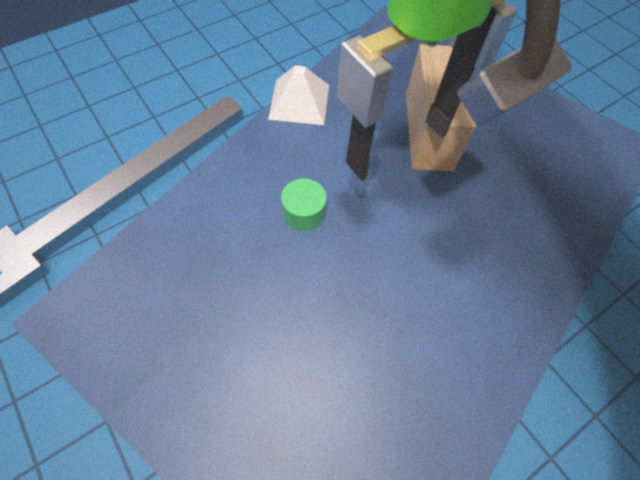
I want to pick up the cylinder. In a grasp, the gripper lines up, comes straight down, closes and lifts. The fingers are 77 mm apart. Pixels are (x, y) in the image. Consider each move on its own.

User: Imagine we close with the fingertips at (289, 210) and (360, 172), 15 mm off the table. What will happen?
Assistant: A finger hits the cylinder on the way in.

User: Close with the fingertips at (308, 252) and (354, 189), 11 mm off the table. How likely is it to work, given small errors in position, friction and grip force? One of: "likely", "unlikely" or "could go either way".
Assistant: unlikely

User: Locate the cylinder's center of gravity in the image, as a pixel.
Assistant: (303, 205)

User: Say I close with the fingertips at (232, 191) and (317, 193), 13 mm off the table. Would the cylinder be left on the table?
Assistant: Yes

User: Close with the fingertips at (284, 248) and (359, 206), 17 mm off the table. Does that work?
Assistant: No.

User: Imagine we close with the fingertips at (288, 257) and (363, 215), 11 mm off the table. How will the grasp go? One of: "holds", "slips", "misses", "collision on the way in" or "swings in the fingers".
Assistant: misses

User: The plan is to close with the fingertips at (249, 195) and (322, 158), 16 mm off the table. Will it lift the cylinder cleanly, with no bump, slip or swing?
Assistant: No
